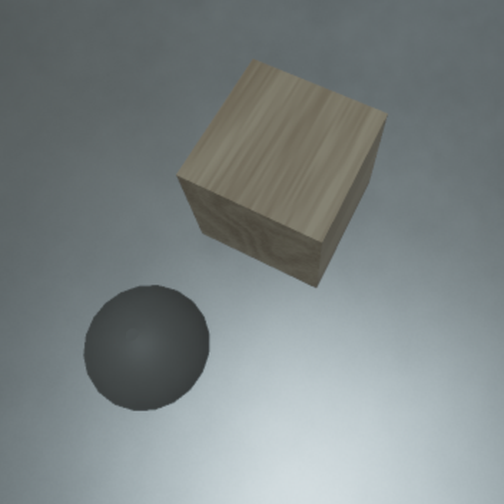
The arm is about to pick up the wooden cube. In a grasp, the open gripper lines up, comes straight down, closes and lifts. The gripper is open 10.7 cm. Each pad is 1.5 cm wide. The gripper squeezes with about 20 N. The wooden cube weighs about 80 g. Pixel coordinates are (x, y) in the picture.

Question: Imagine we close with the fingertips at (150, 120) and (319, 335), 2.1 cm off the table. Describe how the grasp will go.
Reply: It's held firmly, and lifts cleanly.
